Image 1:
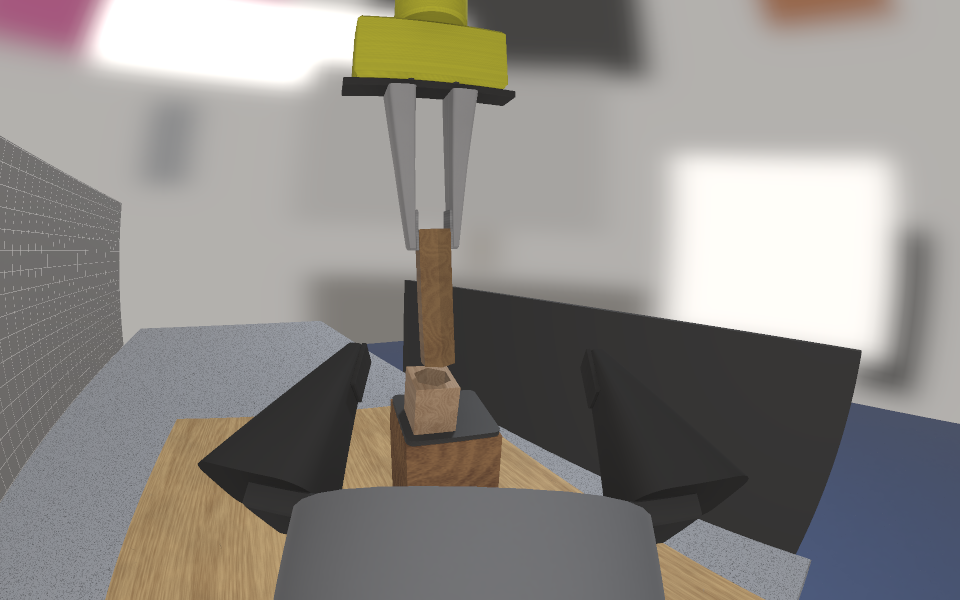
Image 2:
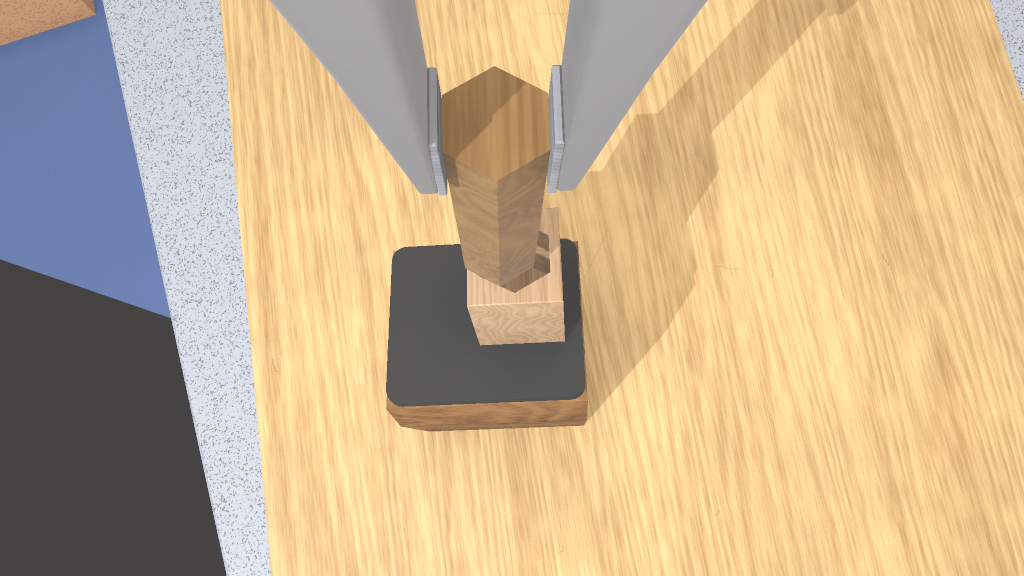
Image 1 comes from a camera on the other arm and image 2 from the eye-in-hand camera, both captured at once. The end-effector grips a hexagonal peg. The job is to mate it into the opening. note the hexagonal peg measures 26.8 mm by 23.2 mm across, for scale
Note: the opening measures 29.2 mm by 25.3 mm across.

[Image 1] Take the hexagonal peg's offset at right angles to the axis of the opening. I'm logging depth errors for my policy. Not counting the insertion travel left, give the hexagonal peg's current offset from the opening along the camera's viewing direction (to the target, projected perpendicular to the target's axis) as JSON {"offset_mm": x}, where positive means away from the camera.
{"offset_mm": 4}
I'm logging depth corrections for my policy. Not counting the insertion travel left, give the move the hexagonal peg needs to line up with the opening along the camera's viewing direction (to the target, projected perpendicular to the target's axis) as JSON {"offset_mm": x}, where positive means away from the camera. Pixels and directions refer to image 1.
{"offset_mm": -4}
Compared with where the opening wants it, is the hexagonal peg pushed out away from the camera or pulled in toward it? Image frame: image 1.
Pushed out
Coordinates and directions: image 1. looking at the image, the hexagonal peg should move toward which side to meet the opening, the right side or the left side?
the left side
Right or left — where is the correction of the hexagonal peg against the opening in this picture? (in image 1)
Left
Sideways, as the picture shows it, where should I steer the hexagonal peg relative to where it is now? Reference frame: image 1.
Further left
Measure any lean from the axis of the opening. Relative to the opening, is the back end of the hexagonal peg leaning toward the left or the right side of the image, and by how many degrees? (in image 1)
Toward the left side, 8 degrees
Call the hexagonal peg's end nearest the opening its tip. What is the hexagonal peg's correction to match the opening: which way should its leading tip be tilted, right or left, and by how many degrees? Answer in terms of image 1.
Left, 8 degrees
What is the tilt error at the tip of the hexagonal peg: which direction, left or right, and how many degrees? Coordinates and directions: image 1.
Right, 8°
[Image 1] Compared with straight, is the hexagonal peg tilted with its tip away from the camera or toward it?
It's tilted with its tip toward the camera.
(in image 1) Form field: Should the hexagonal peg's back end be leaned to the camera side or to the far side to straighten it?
The back end should be leaned 9° to the camera side.
